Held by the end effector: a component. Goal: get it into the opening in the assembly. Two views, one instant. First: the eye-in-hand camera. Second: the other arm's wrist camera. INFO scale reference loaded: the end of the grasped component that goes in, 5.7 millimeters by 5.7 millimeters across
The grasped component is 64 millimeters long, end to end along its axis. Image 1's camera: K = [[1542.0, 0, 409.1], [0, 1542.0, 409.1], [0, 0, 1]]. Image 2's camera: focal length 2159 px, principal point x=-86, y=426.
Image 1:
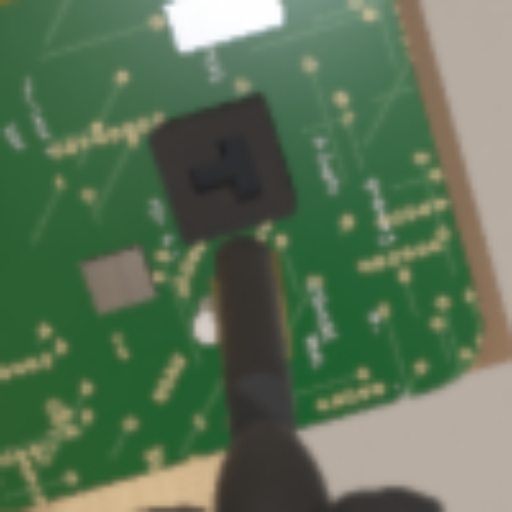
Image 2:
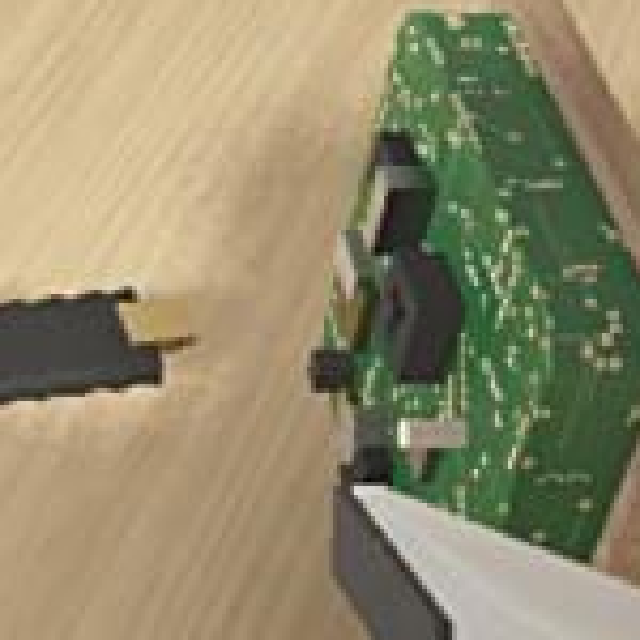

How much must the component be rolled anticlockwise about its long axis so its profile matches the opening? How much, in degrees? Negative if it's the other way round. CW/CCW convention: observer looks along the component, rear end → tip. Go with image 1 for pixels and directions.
12

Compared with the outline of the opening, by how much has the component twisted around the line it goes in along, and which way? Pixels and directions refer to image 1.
Clockwise, 12°.

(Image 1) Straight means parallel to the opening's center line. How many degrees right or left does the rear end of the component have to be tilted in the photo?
5° left.

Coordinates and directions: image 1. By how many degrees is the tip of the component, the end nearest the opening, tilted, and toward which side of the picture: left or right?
5° to the left

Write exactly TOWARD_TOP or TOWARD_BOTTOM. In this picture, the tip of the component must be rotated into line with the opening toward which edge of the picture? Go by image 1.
TOWARD_BOTTOM

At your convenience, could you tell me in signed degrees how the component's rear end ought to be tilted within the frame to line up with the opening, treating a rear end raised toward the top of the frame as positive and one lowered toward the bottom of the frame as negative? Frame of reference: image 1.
+12°

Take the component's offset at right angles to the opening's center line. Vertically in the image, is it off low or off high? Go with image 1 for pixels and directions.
Low

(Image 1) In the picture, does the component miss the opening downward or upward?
It misses downward in the picture.

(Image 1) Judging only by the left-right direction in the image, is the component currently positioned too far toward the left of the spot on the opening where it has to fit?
No

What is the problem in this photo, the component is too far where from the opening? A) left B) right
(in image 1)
B
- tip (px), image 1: x=246, y=284
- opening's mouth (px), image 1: x=222, y=174
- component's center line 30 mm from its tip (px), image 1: x=268, y=479
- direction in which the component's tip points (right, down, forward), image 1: [-0.14, -0.50, 0.85]
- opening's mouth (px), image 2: x=394, y=317
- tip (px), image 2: x=185, y=331
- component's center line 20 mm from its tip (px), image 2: x=23, y=350
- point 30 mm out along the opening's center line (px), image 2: x=147, y=313
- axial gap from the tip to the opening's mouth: 27 mm
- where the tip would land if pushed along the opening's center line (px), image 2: x=408, y=334
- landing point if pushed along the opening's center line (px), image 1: x=258, y=222

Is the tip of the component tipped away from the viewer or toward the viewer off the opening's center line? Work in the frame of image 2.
away

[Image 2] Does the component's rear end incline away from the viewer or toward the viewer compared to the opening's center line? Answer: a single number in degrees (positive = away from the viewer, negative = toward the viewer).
-11
